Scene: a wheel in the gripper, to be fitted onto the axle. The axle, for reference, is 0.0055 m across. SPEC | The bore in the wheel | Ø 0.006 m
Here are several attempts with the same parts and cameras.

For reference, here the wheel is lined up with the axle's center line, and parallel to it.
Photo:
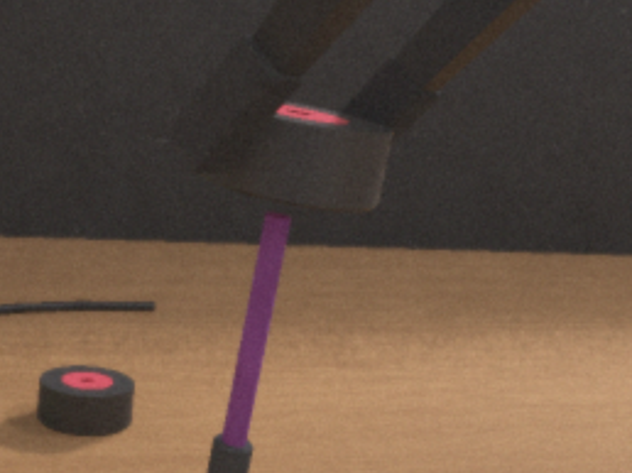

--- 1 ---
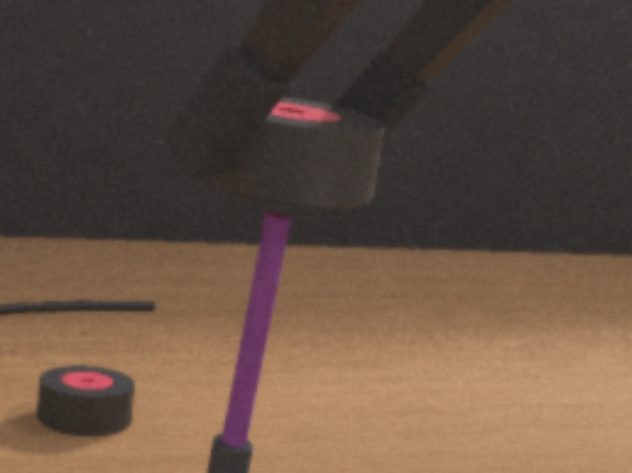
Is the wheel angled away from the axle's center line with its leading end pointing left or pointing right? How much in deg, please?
2° right
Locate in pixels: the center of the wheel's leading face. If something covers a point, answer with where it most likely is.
(280, 183)
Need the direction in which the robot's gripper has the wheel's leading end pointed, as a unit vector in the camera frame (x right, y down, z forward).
[-0.13, 0.98, 0.16]

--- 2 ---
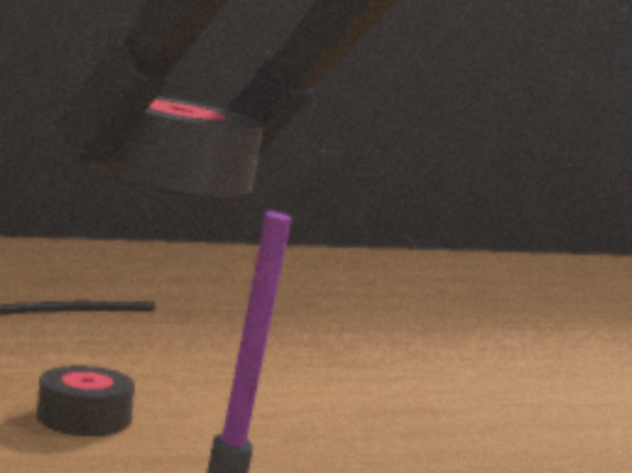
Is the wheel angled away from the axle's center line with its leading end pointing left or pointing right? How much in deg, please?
0°
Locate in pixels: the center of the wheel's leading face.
(168, 176)
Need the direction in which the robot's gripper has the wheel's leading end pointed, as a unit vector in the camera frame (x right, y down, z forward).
[-0.18, 0.98, 0.11]

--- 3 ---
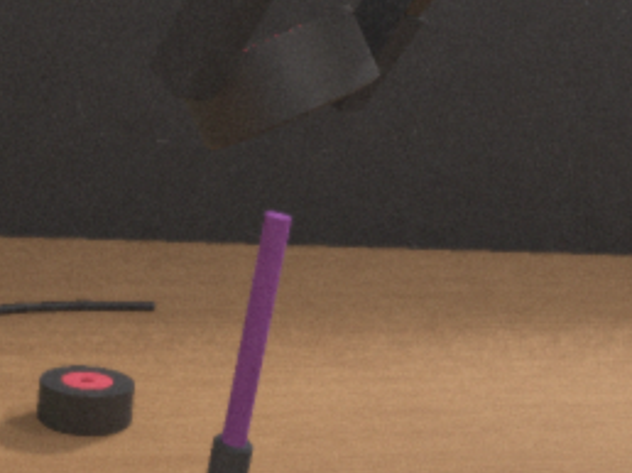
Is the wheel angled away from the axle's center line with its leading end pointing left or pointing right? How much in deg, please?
35° right
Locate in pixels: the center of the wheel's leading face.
(292, 112)
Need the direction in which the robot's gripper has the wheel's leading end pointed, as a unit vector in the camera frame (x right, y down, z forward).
[0.41, 0.91, 0.02]

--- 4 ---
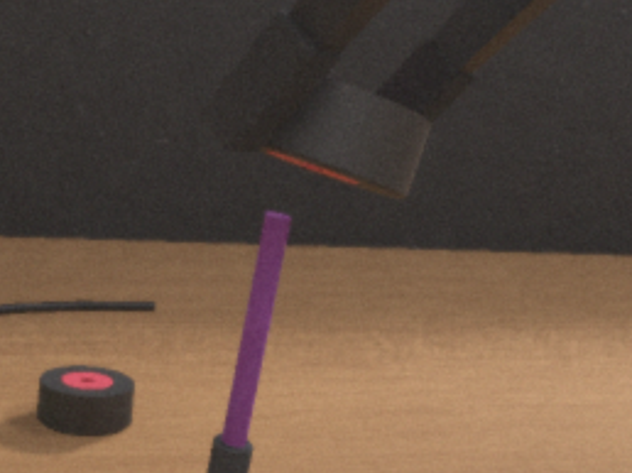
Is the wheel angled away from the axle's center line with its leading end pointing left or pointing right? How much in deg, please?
8° left
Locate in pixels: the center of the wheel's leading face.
(312, 167)
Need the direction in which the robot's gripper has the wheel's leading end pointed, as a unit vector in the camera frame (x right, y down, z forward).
[-0.34, 0.94, -0.06]

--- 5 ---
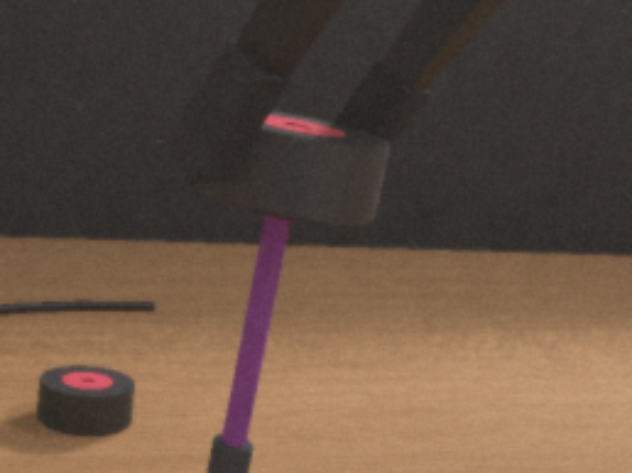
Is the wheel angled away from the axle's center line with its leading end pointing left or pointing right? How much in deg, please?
0°
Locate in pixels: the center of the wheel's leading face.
(281, 198)
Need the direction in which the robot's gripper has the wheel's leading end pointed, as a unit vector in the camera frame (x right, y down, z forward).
[-0.18, 0.98, 0.11]

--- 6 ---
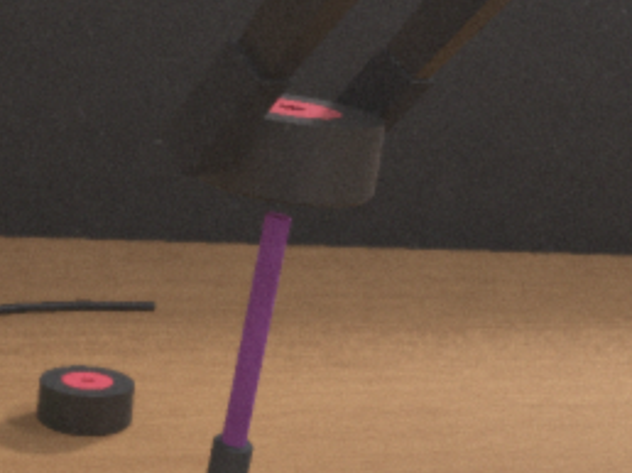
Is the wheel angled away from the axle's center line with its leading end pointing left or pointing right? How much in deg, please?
3° right
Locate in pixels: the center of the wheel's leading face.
(280, 181)
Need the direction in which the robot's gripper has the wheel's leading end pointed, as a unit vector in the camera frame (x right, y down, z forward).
[-0.13, 0.98, 0.16]

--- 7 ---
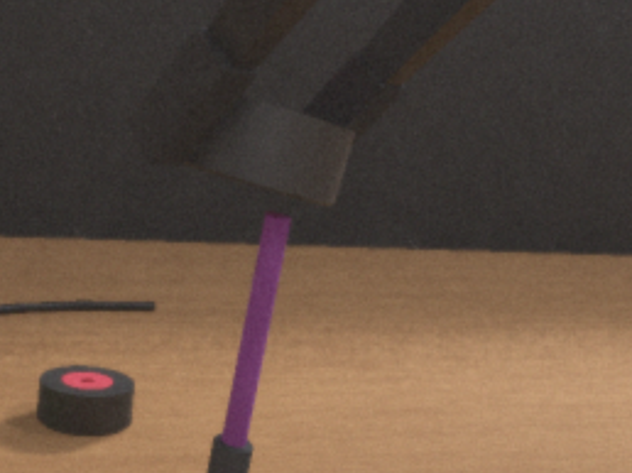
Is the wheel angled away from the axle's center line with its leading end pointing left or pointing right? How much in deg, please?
5° left
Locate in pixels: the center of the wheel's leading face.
(242, 179)
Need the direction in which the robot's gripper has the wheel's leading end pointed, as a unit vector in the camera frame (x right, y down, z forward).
[-0.29, 0.96, -0.01]
